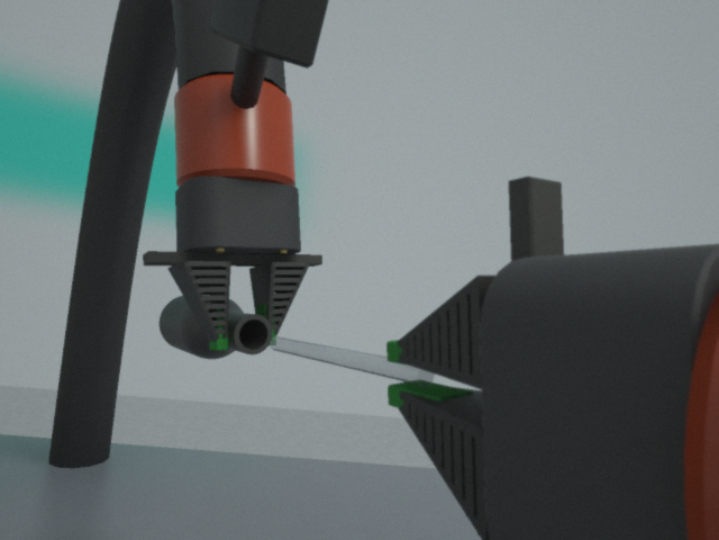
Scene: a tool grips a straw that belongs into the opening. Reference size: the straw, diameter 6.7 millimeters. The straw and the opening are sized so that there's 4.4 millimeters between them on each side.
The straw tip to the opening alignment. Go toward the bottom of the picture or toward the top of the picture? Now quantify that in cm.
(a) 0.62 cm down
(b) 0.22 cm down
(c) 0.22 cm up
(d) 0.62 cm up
c
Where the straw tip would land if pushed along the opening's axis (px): [253, 339]
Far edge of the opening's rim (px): [267, 337]
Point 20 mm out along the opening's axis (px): [269, 337]
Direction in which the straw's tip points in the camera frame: [-0.57, 0.04, 0.82]

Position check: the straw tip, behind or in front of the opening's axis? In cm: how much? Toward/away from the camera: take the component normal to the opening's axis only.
0.06 cm behind
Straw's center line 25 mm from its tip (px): [301, 348]
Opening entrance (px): [253, 334]
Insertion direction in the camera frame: [-0.57, 0.04, 0.82]
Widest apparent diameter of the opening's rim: 31 px
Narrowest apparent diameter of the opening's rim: 28 px

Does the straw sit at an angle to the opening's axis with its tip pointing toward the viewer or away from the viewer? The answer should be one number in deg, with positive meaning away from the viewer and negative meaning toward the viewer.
0
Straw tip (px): [276, 343]
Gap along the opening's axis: 2.78 cm
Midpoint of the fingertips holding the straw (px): [403, 370]
